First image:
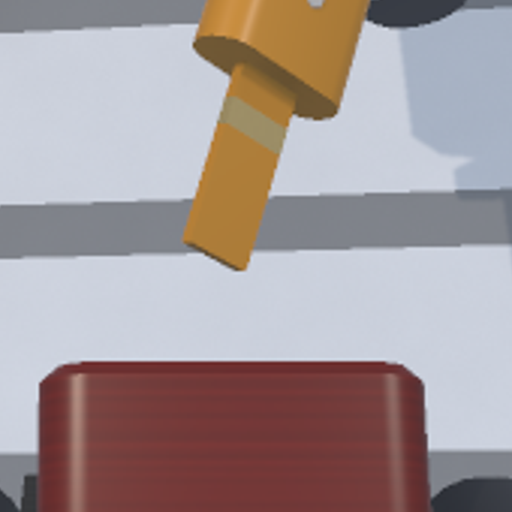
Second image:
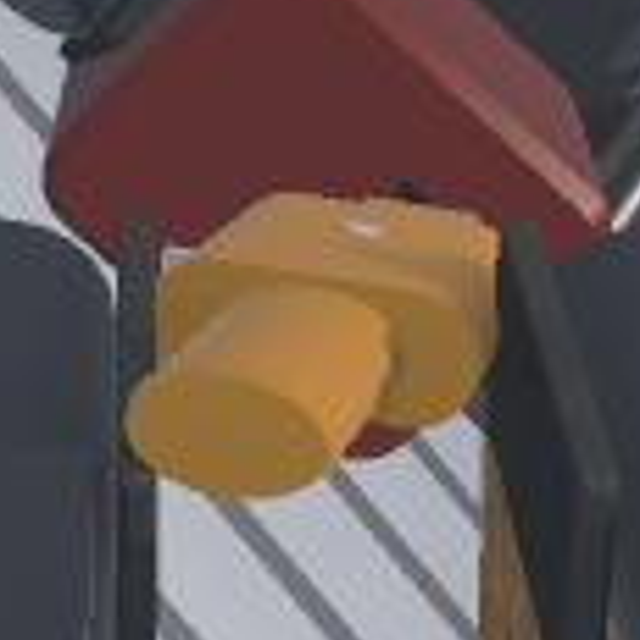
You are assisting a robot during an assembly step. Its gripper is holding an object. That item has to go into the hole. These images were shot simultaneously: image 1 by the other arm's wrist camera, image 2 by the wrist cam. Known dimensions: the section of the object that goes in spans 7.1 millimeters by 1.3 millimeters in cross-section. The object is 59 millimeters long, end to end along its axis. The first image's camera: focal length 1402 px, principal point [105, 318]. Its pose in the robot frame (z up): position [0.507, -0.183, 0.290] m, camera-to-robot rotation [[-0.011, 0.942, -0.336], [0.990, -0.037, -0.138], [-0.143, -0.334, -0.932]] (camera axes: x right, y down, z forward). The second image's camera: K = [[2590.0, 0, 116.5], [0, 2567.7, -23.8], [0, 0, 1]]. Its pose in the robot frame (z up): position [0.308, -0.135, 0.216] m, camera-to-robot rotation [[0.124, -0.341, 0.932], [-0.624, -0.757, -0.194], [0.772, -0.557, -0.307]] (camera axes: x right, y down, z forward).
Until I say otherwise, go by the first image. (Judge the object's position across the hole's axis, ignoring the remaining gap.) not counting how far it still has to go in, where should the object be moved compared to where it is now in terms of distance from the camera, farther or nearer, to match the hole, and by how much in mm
farther, 2.3 mm
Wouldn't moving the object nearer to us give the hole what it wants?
No
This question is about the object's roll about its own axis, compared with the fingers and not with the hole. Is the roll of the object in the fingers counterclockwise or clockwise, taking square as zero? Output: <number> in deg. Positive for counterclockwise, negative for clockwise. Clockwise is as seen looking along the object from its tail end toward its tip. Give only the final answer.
-6.3
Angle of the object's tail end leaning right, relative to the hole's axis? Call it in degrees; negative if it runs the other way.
+17.0
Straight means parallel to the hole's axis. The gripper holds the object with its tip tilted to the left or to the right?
The tip is tilted to the left.
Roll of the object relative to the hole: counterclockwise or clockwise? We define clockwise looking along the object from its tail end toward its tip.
Counterclockwise
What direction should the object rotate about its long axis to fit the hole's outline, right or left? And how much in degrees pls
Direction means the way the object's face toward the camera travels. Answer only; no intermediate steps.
38.2° left
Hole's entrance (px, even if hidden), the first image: [161, 380]
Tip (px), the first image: [213, 257]
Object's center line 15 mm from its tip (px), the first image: [258, 108]
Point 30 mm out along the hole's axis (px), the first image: [158, 74]
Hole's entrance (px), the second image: [436, 223]
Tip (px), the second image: [421, 214]
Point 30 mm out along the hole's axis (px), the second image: [465, 425]
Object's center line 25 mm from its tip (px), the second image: [357, 287]
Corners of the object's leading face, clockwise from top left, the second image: [368, 196], [478, 213], [475, 233], [365, 216]
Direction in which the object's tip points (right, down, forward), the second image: [0.25, -0.07, 0.96]
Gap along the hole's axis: 10.9 mm
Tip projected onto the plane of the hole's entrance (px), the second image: [413, 153]
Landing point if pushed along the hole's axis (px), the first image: [216, 374]
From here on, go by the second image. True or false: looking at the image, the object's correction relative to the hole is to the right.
True
